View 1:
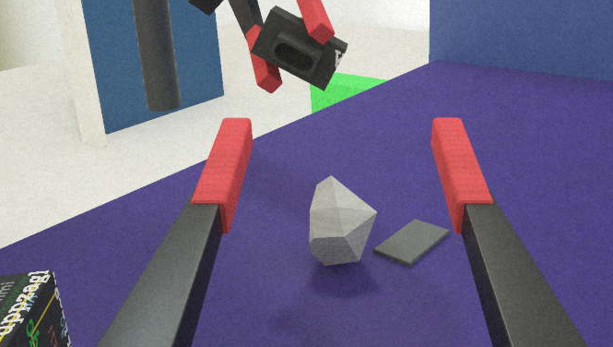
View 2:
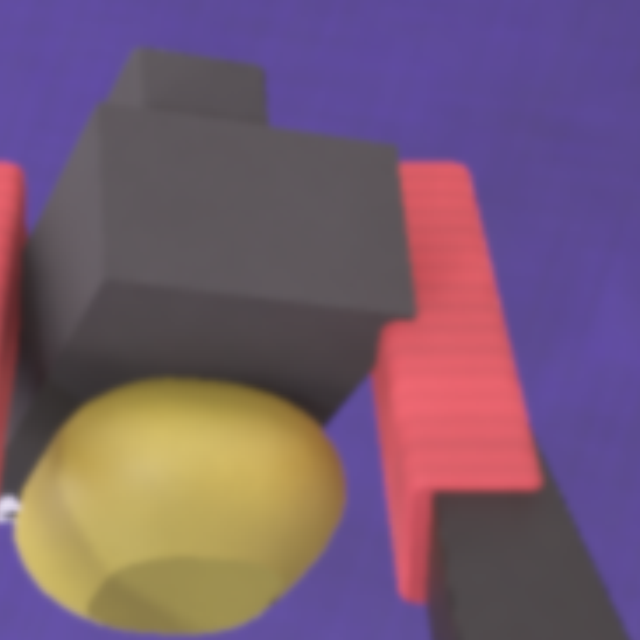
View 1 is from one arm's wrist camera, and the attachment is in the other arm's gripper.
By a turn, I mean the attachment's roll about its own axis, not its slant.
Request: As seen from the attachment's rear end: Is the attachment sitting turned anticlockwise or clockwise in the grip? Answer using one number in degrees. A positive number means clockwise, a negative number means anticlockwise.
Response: 18
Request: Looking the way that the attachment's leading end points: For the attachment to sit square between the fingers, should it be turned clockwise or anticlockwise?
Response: Anticlockwise
